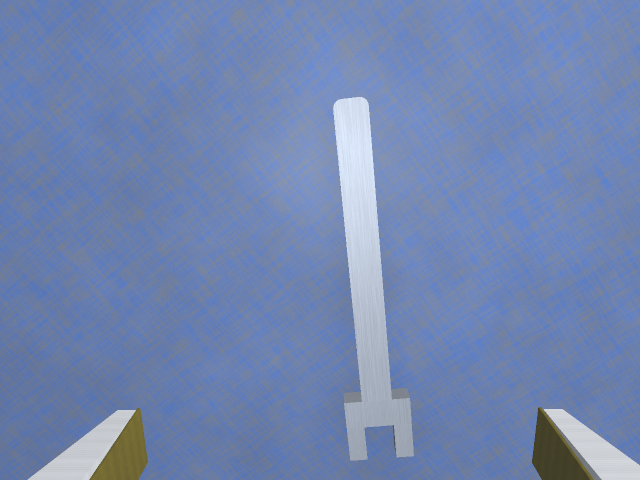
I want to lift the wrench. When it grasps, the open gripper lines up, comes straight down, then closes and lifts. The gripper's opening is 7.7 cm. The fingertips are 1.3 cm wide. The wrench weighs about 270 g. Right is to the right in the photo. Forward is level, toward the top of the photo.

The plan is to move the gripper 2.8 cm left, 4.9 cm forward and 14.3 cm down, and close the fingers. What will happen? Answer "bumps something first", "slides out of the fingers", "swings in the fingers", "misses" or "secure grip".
bumps something first

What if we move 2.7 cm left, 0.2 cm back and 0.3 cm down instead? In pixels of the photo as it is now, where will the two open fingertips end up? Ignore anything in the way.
[24, 431] and [393, 431]

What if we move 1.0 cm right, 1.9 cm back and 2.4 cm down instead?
[225, 434] and [523, 434]
